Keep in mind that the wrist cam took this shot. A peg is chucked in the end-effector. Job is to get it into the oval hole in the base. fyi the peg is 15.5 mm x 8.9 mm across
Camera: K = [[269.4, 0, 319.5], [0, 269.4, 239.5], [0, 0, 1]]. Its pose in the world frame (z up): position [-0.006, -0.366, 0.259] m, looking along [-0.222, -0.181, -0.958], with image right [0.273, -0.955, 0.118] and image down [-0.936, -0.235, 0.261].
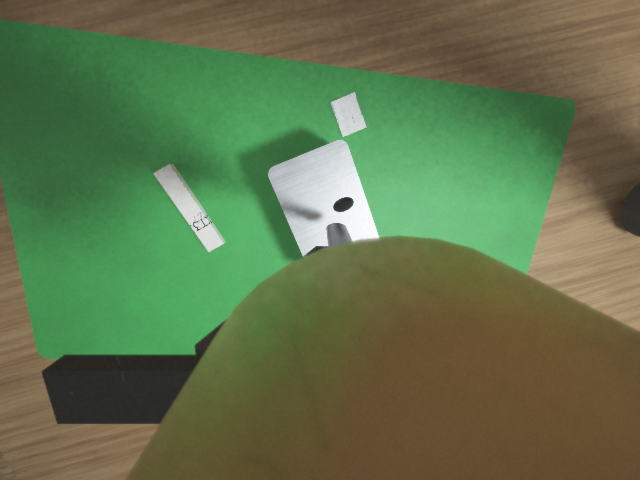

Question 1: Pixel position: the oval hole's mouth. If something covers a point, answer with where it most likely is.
(343, 204)
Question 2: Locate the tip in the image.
(336, 228)
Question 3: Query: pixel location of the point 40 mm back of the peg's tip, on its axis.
(340, 242)
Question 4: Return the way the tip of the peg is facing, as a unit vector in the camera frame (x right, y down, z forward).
[0.00, -0.25, 0.97]
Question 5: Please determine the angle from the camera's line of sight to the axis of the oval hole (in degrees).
14°
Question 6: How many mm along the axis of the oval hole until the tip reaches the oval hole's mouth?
Can't tell exactly when looking along the axis: roughly 11 to 34 mm. A look from the side would settle it.
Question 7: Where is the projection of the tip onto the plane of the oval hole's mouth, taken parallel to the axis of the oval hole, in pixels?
(331, 222)
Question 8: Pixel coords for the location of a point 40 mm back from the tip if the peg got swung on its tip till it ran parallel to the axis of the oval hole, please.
(347, 242)
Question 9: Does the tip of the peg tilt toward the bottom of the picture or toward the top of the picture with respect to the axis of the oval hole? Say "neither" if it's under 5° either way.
neither
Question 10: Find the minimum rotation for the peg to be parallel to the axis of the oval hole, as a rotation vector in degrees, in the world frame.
[7, 1, 0]
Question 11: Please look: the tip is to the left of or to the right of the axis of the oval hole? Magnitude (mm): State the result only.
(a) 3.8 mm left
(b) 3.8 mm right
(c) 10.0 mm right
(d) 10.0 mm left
d
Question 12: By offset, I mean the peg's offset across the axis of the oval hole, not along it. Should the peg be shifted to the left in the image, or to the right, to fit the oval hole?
It should be shifted to the right.
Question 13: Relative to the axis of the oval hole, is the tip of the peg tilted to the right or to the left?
Right
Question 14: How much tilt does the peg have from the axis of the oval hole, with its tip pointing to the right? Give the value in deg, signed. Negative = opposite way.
7
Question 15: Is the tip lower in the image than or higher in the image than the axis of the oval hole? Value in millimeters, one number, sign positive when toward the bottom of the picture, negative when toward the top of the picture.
14.7
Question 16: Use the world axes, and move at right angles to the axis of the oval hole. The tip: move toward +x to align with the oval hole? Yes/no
Yes
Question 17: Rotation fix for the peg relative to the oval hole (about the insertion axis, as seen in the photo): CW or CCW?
CCW
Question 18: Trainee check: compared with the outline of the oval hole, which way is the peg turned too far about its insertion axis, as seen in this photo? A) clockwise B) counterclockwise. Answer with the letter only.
A
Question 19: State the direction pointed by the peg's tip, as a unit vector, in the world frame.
[0.02, -0.12, -0.99]
